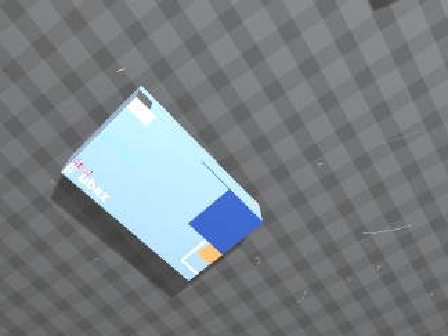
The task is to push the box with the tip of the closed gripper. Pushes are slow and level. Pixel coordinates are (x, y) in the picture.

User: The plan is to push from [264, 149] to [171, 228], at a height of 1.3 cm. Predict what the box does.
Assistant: It slides, and turns clockwise by about 40° (seen from above).
